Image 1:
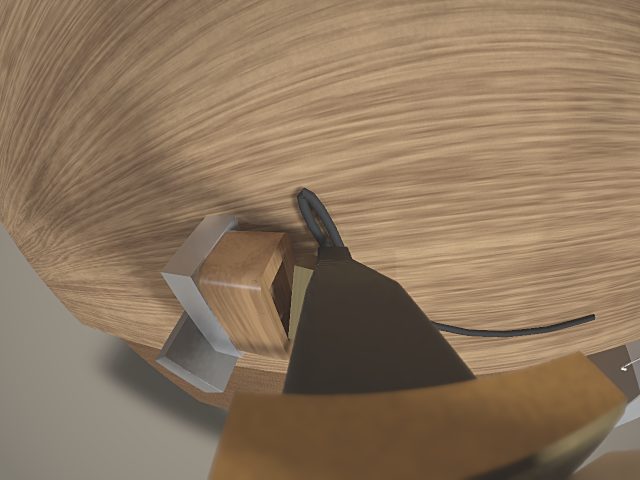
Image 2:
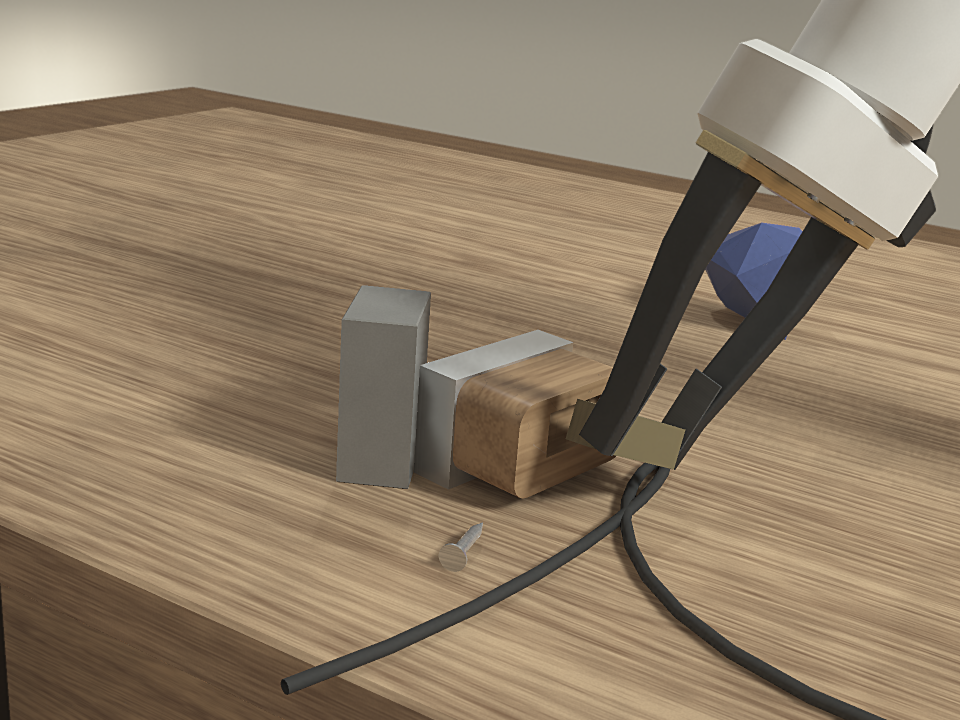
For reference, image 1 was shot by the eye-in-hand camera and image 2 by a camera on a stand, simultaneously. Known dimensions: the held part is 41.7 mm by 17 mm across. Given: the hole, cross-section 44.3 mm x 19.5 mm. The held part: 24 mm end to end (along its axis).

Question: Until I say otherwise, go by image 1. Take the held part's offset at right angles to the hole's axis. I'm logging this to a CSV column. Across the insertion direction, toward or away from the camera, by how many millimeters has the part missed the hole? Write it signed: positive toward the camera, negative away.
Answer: 3.6
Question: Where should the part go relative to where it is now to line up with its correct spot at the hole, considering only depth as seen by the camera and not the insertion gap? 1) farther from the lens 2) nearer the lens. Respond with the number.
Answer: 1
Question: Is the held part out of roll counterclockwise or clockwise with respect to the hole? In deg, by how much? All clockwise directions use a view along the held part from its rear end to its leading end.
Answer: 23° clockwise
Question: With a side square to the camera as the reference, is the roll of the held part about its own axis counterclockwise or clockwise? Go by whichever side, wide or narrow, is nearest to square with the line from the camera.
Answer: counterclockwise
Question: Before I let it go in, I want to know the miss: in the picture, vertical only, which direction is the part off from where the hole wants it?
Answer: Up
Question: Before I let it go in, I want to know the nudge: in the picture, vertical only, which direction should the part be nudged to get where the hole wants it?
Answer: Down
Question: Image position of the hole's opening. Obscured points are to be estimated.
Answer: [285, 303]
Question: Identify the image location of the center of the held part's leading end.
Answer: [297, 297]
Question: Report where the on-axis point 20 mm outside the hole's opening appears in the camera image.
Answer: [322, 308]
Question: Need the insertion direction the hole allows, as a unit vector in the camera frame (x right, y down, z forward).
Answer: [-0.97, -0.05, 0.25]
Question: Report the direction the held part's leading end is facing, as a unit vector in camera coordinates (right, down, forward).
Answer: [-0.94, -0.21, 0.27]
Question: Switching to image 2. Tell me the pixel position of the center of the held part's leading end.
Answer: [604, 427]
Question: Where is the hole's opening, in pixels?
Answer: [582, 422]
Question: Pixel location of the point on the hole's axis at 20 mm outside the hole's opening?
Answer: [621, 438]
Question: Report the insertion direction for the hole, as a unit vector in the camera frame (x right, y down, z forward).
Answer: [-0.73, -0.29, 0.62]
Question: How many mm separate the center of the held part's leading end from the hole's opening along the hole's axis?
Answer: 7.3 mm
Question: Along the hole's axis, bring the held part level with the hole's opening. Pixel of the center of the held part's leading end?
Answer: [590, 421]
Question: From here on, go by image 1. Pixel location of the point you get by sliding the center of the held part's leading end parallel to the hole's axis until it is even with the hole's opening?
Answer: [284, 295]
